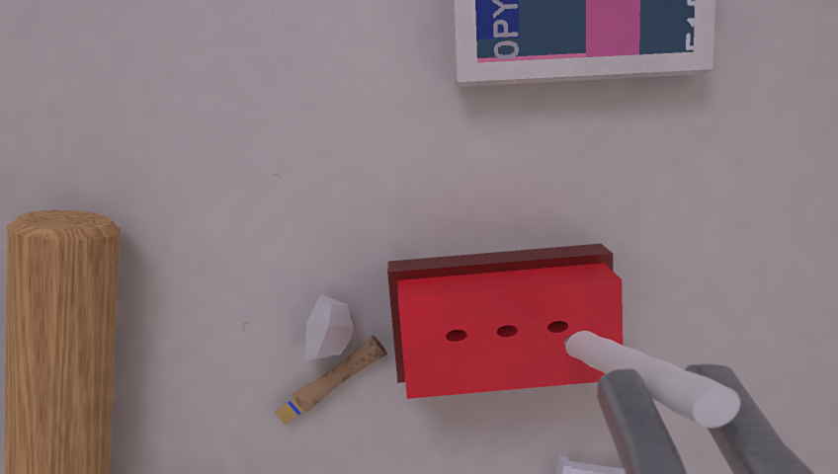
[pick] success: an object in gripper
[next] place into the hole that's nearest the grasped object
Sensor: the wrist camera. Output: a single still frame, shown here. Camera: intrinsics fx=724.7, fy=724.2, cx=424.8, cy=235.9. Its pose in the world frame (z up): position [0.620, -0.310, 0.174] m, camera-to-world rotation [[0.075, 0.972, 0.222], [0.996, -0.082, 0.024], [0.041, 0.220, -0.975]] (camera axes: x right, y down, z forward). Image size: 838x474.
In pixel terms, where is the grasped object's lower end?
[572, 340]

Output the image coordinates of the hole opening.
[558, 327]

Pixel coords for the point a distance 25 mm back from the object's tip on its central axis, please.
[612, 358]

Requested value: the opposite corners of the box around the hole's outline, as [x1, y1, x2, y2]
[547, 321, 568, 333]

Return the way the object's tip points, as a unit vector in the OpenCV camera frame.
[-0.08, 0.01, 1.00]

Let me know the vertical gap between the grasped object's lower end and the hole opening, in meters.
0.0073

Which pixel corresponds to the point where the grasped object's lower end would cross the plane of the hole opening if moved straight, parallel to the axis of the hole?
[564, 328]

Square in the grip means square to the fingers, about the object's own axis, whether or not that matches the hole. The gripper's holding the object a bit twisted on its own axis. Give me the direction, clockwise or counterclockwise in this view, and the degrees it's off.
Counterclockwise, 19°

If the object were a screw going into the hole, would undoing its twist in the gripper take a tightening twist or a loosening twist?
It would take a tightening twist of 19 degrees.

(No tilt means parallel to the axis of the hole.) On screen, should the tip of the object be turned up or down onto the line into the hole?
up

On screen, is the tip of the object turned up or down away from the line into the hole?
down

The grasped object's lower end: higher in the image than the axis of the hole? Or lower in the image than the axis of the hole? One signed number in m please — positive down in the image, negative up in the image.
0.0002

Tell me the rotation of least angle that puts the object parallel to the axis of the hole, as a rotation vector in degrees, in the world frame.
[3, 13, 0]

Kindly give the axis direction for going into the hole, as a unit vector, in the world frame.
[0.00, 0.00, -1.00]

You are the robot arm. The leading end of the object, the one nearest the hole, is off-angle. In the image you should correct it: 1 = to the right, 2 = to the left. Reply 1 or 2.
1

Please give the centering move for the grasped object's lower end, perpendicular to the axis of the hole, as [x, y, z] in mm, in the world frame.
[-0.3, -1.4, 0.0]

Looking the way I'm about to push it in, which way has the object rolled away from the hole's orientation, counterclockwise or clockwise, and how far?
Counterclockwise, 17°.

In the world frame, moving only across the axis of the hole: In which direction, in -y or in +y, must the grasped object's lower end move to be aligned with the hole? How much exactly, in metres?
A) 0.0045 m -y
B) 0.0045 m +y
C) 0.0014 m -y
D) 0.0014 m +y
C
